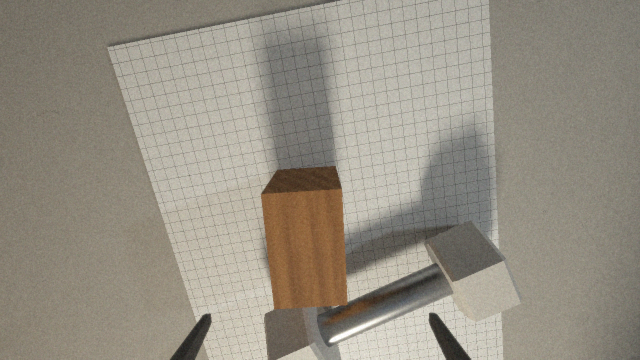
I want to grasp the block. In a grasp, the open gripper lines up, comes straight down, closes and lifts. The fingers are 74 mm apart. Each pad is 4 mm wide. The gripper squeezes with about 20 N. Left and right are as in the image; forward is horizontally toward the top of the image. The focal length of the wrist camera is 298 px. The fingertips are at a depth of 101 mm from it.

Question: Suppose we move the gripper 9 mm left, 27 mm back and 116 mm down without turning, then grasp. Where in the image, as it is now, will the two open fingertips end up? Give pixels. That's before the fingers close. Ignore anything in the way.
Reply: (257, 240) and (357, 240)

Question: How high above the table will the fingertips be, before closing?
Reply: 23 mm

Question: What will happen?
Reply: It's held firmly, and lifts cleanly.
